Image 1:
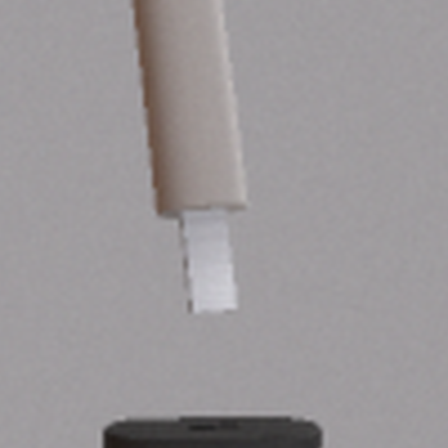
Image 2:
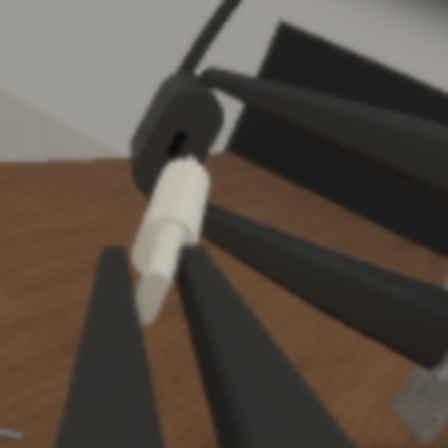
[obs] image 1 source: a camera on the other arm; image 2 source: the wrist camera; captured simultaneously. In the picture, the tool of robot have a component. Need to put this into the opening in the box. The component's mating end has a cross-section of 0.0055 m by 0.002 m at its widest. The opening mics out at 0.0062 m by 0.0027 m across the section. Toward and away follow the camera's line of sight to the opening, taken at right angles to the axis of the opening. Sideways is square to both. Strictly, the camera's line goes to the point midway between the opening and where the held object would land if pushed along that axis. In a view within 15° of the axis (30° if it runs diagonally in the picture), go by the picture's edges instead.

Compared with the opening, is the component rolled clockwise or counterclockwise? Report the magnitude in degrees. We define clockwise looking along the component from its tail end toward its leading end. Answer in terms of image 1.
Unclear from this view: probably between 19° clockwise and 16° counterclockwise. I'd look again from closer, or from another side.
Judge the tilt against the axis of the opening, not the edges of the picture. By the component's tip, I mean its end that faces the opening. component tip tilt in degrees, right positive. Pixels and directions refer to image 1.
7
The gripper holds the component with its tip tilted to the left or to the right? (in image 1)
The tip is tilted to the right.
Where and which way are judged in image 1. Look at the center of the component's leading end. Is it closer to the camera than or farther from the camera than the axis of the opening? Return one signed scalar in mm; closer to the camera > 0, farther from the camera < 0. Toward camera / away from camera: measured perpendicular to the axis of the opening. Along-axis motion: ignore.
1.3
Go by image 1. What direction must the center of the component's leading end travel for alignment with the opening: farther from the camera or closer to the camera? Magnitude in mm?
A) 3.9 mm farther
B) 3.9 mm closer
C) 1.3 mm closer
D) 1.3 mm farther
D
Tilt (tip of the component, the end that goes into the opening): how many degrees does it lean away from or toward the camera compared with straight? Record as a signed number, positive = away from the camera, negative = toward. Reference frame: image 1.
-9°
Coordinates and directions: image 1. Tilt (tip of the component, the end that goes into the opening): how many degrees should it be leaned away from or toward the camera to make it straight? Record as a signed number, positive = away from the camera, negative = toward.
9°
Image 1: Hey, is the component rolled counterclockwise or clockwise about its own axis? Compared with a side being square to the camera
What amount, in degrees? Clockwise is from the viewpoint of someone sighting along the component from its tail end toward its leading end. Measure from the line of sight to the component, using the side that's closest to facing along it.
Can't tell exactly from this view: probably between 25° clockwise and 22° counterclockwise. I'd look again from closer, or from another side.
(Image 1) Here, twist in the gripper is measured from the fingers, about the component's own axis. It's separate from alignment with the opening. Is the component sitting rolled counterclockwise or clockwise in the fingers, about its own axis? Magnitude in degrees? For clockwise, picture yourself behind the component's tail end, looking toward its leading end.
Unclear from this view: somewhere between 49° clockwise and 13° clockwise. A closer look or another angle would help.
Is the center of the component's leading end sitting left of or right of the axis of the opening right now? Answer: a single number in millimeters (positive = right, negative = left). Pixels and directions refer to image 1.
-0.2
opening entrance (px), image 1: (213, 426)
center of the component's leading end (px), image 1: (213, 311)
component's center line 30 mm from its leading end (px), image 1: (185, 74)
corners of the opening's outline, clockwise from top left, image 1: (187, 424), (236, 424), (239, 428), (189, 429)
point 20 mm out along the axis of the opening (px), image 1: (215, 266)
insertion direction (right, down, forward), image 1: [0.00, 1.00, 0.01]
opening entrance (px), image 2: (177, 144)
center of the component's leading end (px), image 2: (187, 168)
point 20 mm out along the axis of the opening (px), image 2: (186, 171)
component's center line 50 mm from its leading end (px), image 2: (158, 267)
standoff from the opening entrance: 14.5 mm
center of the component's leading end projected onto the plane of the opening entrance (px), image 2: (181, 148)
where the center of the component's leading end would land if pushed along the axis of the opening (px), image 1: (211, 428)
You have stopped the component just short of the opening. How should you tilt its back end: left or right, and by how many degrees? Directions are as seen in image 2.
Right, 10°
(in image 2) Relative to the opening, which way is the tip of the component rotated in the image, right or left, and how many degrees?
Right, 10 degrees
